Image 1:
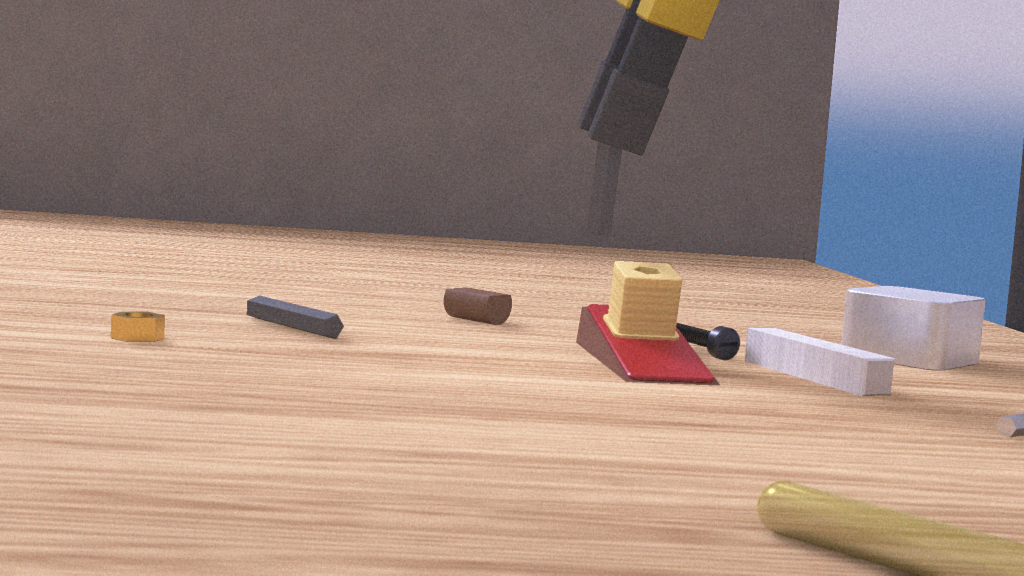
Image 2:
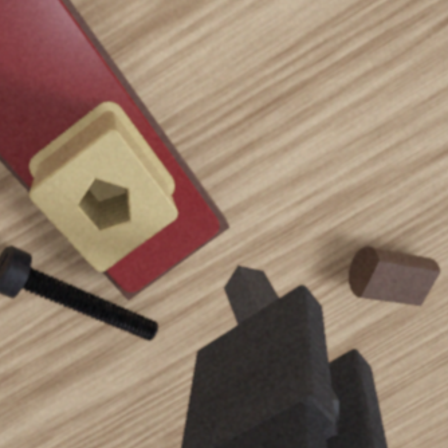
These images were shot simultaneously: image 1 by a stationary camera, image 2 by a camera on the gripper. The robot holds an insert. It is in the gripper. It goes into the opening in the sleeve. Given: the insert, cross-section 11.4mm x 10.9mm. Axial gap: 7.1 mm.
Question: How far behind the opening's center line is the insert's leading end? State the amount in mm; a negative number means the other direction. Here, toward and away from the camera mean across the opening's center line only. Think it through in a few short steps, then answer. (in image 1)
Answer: Image 1: tip at (598, 231), opening at (648, 270)
Image 2: tip at (245, 284), opening at (106, 205)
Let g be the gap along the axis, d the offset away from image 1's camera, and s the offset to the right in image 1
s ≈ -24.5 mm
In image 1 it looks 14.8 mm out along the axis: 0.96 g + 0.27 d + 0.01 s = 14.8
In image 2 it looks 19.1 mm out along the axis: 0.28 g + 0.88 d + 0.38 s = 19.1
Solving: g = 7.2 mm, d = 30.0 mm
Answer: +30.0
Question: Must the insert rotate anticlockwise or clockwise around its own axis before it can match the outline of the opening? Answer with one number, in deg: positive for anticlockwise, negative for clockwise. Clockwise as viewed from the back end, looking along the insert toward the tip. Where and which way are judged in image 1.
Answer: -5
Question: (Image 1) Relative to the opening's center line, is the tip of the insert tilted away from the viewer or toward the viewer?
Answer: Away
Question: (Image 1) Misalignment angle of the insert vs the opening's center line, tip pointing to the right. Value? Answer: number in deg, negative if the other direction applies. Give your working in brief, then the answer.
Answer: Tip at (598, 231)
30 mm back along its center line: (606, 169)
If it were straight, that would be at (605, 168)
The difference has a component of 1.1 px to the right
At about 2.19 px/mm, that's 1.1 / 2.19 = 0.5 mm
Its back end leans asin(0.5 / 30) = 1° that way, so its tip points to the left
Answer: -1
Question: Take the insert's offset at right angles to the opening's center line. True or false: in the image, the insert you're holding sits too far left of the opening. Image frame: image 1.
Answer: True
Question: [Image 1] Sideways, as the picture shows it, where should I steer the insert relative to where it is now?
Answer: Further right
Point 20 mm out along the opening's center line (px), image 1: (653, 226)
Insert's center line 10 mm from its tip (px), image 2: (252, 298)
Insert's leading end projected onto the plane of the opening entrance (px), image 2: (240, 273)
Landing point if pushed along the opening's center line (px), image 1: (596, 246)
